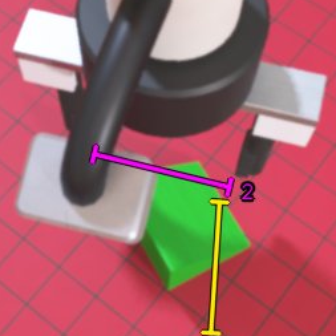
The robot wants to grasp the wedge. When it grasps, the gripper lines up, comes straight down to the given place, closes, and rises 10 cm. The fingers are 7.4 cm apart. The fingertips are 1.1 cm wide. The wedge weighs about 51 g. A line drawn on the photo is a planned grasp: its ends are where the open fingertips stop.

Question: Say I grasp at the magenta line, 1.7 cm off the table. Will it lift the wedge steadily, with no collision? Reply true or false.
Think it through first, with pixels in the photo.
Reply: Open fingertips: (94, 154) and (229, 187)
Way in: clear.
The fingers overlap it by 0.8 cm from their tips.
They meet a corner or a slope.
That's too steep for friction to hold.
Answer: false
